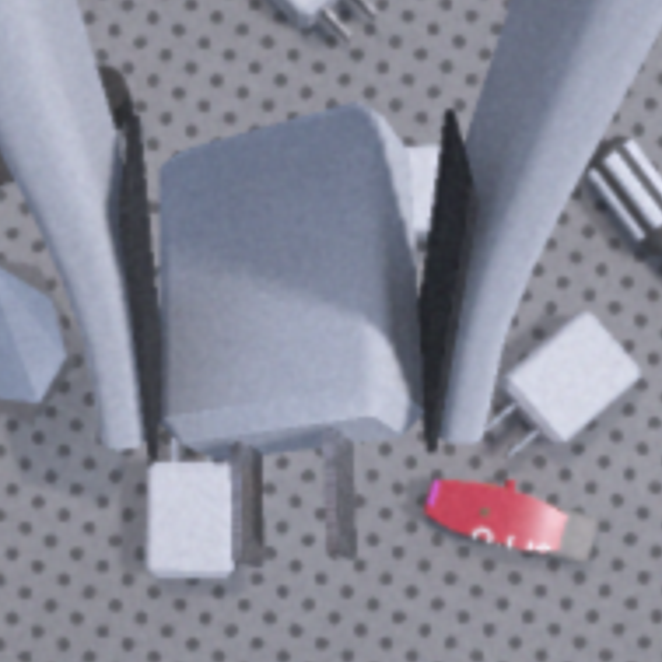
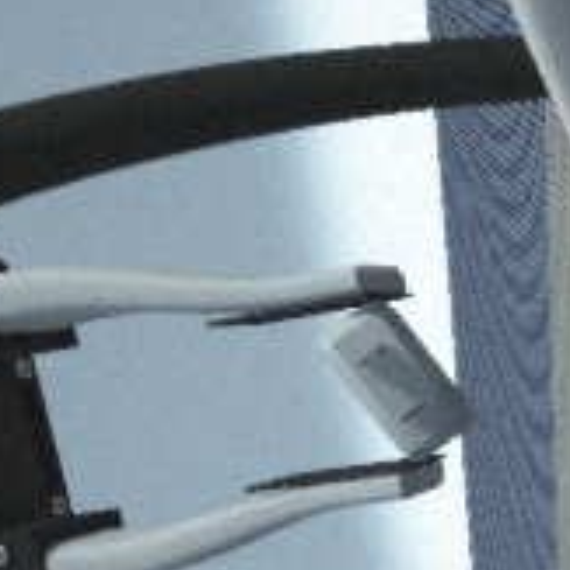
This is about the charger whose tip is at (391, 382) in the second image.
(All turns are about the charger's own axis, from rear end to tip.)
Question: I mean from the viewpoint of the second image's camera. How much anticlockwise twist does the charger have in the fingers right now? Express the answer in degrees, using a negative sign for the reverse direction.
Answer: 26.4

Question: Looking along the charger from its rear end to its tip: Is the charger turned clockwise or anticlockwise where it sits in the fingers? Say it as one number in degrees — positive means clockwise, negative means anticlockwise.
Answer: 26.4
